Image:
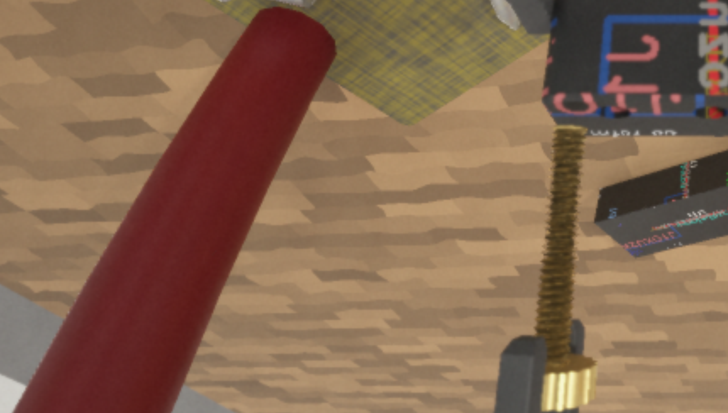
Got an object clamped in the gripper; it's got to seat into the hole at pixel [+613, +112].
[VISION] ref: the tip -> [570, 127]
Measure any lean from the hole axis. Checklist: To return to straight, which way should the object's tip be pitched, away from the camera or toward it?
The tip should be pitched 10° away from the camera.
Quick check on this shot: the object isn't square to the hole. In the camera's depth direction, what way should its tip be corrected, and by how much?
Away from the camera, 10°
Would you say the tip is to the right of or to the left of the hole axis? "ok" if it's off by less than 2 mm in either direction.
Left
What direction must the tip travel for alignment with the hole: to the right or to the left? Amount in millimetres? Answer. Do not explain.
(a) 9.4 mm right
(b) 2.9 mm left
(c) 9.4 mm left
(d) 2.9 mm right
a
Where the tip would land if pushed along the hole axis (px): [571, 115]
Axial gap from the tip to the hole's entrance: 2.9 mm
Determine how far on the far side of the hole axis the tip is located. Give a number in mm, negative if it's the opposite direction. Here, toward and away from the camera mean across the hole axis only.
3.8
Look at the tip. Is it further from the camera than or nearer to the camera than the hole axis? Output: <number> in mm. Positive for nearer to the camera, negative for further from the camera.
-3.8
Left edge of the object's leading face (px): [553, 126]
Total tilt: 10°
